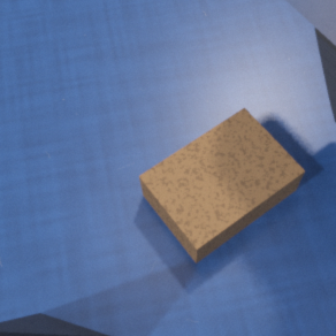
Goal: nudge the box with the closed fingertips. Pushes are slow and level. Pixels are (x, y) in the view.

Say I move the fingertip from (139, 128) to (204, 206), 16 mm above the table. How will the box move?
It slides, and turns counterclockwise by about 40° (seen from above).
